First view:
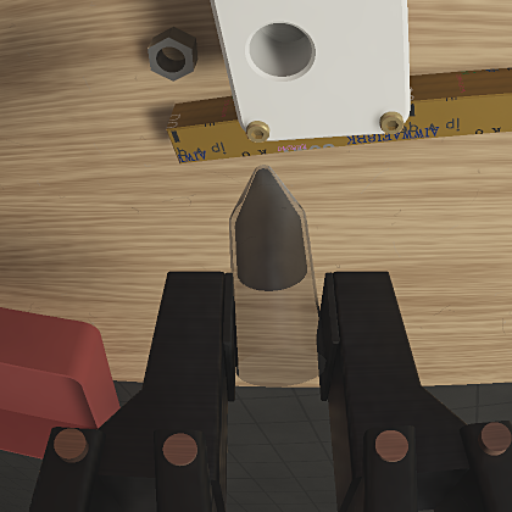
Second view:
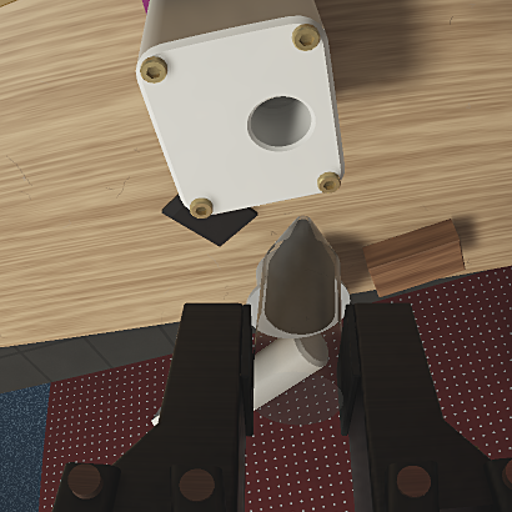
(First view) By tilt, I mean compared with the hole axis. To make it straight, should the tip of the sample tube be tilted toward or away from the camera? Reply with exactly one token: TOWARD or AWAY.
AWAY
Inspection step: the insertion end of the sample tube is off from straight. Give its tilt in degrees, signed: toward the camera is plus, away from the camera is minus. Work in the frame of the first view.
4°
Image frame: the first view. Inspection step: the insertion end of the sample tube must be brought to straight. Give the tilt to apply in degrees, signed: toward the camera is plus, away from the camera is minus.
-4°
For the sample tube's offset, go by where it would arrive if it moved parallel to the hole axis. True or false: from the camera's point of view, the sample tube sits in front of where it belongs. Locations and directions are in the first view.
False
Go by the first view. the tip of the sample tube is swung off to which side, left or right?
left
